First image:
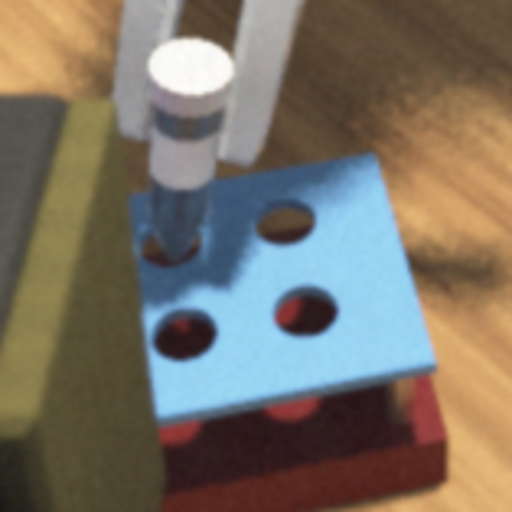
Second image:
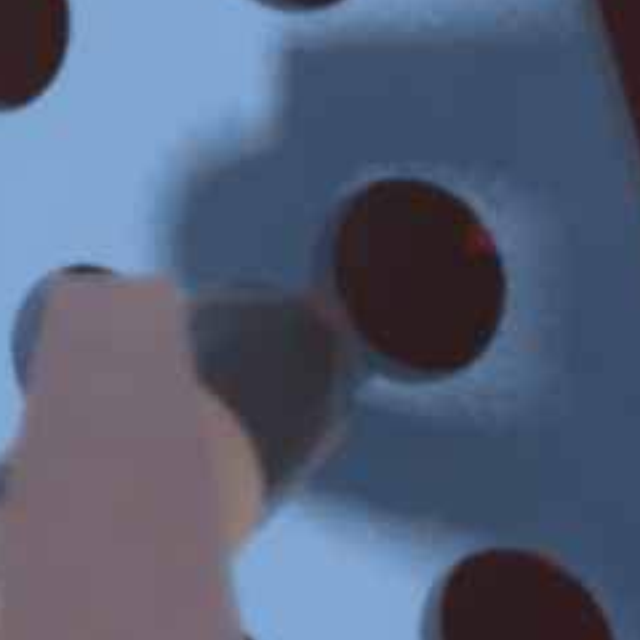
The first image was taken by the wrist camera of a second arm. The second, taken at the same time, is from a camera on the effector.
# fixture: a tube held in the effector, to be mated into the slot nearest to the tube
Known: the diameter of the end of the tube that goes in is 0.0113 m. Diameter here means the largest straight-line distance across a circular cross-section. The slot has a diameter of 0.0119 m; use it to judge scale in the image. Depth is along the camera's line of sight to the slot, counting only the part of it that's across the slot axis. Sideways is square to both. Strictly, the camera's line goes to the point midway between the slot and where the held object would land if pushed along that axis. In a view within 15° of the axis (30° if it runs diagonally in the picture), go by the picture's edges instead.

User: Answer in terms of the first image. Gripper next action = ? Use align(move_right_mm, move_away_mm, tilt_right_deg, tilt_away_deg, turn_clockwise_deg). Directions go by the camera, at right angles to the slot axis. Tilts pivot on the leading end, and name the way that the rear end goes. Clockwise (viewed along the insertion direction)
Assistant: align(-0.5, 4.6, -9, -1, 0)
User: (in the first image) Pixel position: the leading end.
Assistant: [174, 254]
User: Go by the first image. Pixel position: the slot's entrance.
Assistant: [170, 242]
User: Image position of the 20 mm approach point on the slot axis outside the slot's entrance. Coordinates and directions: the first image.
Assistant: [159, 168]
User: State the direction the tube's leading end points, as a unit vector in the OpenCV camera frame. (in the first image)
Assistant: [-0.15, 0.81, 0.57]
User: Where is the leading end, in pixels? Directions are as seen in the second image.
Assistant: [325, 312]
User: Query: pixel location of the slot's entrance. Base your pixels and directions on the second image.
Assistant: [406, 281]
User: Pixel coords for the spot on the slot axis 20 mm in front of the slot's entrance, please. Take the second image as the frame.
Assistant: [240, 363]
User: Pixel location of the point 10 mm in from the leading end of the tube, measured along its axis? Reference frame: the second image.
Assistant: [255, 378]
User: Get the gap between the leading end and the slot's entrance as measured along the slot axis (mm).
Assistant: 1.6
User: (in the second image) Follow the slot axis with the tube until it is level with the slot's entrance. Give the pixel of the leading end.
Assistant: [338, 306]
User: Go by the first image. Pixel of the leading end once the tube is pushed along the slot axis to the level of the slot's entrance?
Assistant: [175, 260]
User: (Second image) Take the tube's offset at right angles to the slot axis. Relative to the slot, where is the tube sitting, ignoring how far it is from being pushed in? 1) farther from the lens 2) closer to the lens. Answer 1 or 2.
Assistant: 1
